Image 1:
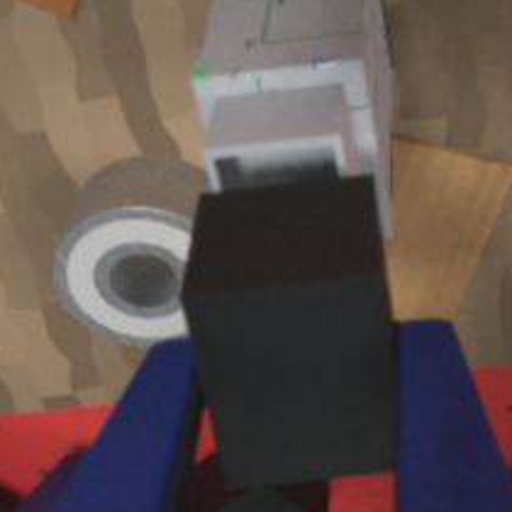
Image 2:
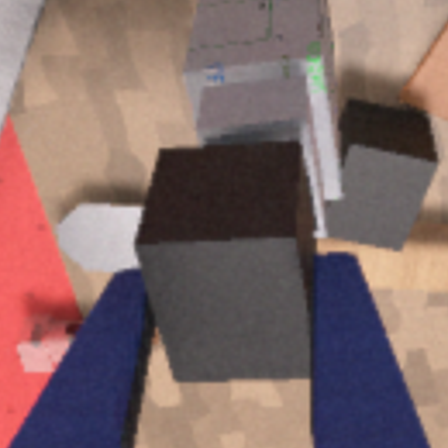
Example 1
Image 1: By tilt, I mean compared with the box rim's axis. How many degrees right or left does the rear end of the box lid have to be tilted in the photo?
2° left.

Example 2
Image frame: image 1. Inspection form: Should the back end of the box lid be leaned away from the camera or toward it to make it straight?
The back end should be leaned 4° away from the camera.

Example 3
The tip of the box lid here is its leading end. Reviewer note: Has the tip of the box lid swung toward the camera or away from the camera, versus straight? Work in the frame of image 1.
The tip has swung 4° away from the camera.

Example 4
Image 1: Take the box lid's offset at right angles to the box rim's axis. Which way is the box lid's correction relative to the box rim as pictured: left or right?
Left

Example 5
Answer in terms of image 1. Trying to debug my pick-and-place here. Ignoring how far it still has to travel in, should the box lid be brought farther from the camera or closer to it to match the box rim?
Closer
